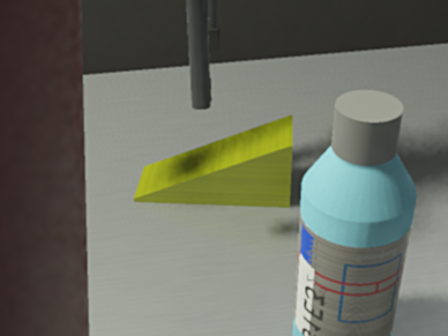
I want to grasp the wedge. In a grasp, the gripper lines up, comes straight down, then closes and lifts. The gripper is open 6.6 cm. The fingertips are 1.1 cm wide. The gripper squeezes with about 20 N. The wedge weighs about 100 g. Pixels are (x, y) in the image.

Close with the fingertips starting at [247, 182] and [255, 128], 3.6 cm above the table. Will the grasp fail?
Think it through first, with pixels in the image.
Way in: clear.
The fingers overlap it by 0.5 cm from their tips.
Width at the pads: 4.0 cm
Once gripped, the pads press on it head-on.
Weight: about 100 g
Center of mass: [235, 169], 1.2 cm horizontally from the middle of where it's gripped
The pads can hold that.
Answer: No.
